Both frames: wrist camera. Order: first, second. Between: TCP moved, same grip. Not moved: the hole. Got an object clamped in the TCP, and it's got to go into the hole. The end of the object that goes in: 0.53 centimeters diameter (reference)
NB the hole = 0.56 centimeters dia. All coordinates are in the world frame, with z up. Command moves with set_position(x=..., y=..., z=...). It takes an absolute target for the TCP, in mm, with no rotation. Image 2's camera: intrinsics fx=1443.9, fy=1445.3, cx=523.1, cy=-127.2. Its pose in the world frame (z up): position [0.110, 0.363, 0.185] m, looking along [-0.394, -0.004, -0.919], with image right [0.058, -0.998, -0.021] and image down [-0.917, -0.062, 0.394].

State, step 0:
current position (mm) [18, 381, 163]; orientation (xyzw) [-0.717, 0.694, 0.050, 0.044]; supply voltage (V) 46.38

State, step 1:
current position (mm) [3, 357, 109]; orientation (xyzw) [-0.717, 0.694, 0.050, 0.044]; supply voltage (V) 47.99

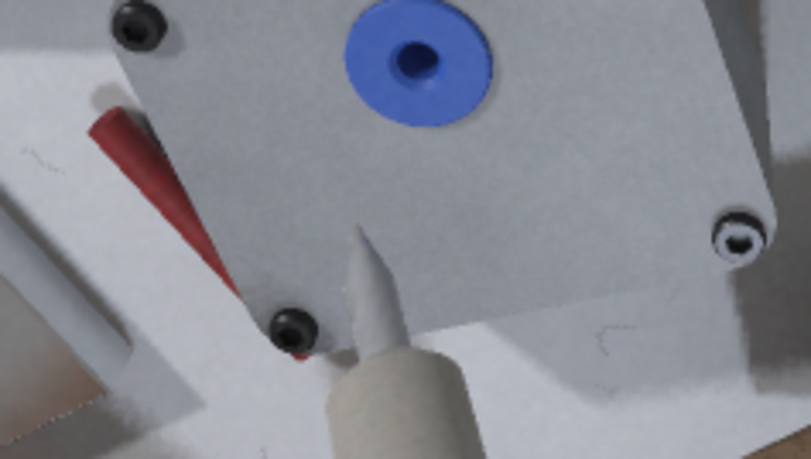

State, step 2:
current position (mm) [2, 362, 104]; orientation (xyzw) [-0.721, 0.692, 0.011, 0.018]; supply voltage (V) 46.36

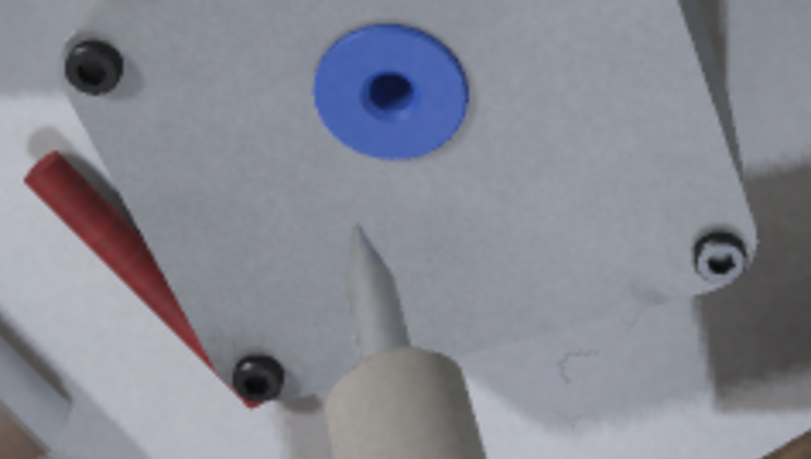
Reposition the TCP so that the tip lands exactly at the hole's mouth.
set_position(x=4, y=361, z=81)
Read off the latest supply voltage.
46.36 V
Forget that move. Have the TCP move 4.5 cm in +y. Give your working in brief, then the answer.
Now at [2, 362, 104]
Move by [0, 45, 0]
x: 2 + 0 = 2
y: 362 + 45 = 407
z: 104 + 0 = 104
Answer: set_position(x=2, y=407, z=104)
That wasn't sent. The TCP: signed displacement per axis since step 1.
[-1, 5, -5]
